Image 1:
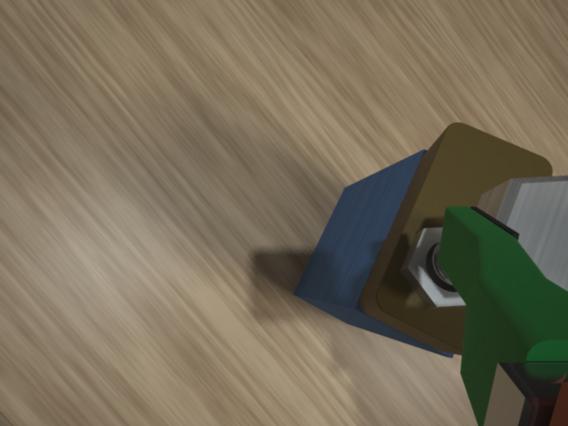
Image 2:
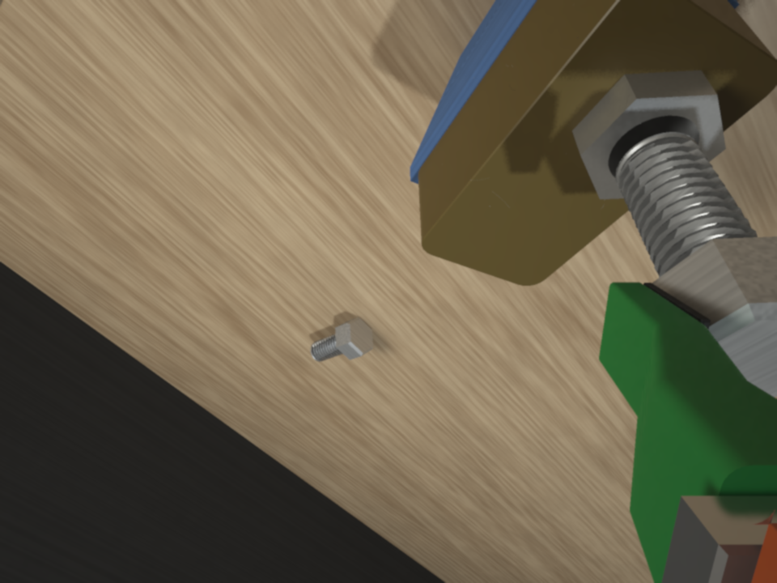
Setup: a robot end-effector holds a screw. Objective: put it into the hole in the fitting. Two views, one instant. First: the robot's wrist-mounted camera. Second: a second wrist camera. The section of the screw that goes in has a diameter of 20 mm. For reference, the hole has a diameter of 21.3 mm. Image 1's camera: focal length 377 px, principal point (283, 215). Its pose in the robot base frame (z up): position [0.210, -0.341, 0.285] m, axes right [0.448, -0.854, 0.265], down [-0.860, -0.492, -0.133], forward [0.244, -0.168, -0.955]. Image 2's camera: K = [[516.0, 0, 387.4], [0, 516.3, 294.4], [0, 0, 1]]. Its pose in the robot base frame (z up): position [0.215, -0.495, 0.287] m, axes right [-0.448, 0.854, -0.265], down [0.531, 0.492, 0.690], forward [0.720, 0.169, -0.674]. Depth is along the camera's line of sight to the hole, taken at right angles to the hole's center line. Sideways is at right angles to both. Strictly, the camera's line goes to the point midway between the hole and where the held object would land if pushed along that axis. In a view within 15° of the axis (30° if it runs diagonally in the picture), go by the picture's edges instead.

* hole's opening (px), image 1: (452, 265)
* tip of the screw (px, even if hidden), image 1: (456, 261)
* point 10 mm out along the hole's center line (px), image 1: (464, 261)
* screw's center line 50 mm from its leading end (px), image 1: (542, 241)
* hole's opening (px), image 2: (652, 152)
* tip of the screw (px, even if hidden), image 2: (655, 164)
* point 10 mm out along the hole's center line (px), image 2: (665, 178)
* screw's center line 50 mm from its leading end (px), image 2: (742, 326)
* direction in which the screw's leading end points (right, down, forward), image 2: [0.00, -0.77, 0.63]
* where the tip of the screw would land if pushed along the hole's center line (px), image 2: (651, 155)
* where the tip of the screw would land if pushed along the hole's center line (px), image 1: (452, 262)
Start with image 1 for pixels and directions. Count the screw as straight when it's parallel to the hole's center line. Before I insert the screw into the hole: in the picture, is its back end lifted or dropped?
Dropped
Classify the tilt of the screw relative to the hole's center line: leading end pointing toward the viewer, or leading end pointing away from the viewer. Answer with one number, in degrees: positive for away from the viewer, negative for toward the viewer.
+1
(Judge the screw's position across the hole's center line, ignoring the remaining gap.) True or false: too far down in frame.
False
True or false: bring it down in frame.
True
